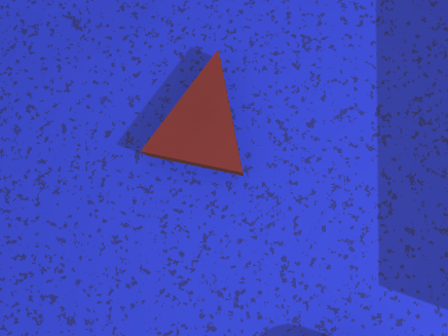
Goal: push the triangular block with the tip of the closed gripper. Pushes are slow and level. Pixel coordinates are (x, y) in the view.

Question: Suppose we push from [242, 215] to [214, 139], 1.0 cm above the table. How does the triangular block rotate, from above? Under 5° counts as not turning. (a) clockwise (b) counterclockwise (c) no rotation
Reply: b
